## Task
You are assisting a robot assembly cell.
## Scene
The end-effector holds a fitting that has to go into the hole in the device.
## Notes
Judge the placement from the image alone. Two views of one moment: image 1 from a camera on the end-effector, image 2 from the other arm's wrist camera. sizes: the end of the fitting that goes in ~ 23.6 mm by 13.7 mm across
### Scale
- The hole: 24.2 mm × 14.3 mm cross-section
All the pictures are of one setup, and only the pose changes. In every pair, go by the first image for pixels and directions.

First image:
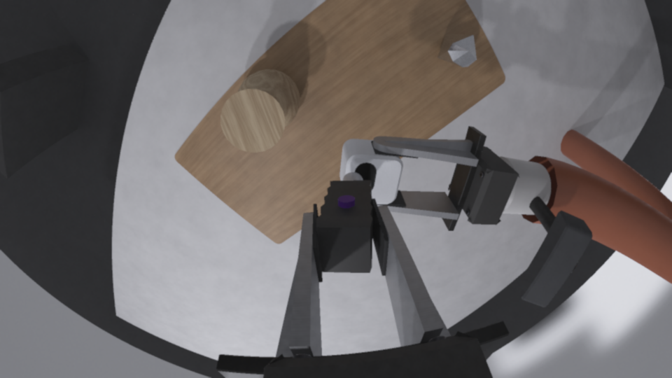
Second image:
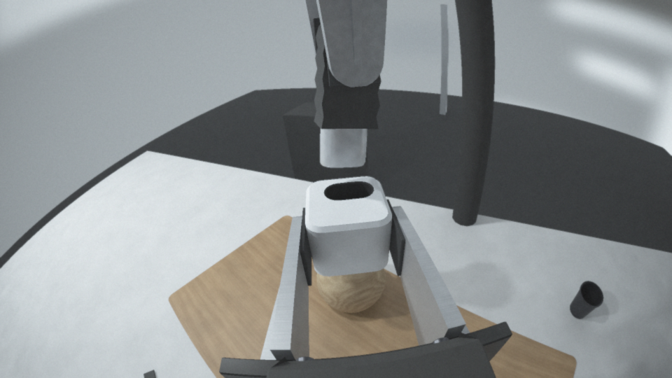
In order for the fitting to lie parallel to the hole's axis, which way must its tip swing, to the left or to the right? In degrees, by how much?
left, 7 degrees
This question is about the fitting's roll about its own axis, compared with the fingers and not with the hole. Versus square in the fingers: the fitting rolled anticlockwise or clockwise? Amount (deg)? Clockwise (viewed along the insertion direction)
clockwise, 1 degree
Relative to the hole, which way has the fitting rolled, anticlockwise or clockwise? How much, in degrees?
anticlockwise, 9 degrees
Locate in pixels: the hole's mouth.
(364, 178)
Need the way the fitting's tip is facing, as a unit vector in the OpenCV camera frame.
[0.11, -0.39, 0.91]
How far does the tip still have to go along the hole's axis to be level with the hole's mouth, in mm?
10.7 mm

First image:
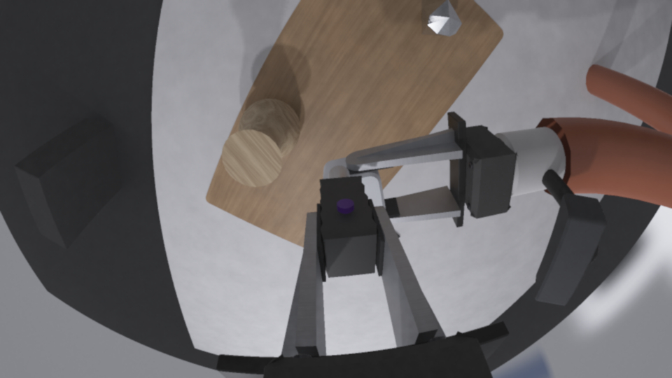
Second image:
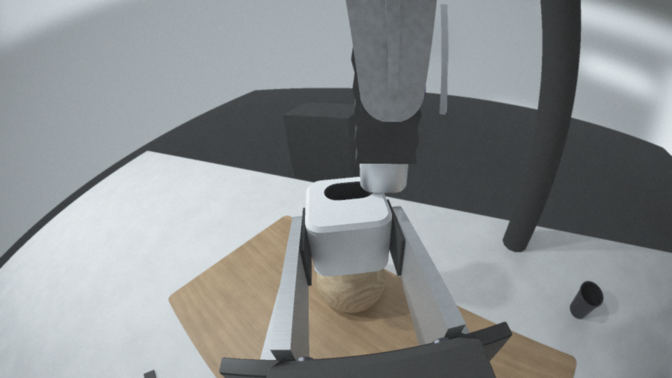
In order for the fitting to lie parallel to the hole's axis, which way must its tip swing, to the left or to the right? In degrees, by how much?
right, 3 degrees
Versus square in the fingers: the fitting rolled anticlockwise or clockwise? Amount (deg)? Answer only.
0 degrees
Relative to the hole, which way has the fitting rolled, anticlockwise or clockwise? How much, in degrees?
clockwise, 9 degrees
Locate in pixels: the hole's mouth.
(345, 201)
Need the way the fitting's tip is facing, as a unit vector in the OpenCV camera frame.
[-0.06, -0.51, 0.86]
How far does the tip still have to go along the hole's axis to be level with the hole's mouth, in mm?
1.2 mm
